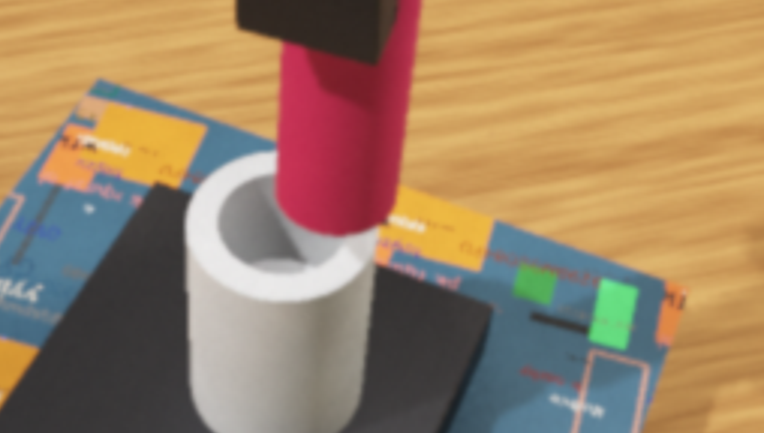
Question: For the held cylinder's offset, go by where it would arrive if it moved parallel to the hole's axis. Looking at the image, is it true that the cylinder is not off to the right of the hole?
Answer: No
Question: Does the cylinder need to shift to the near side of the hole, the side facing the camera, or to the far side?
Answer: far
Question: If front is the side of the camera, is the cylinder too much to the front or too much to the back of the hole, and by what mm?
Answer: Too much to the front, 8 mm.
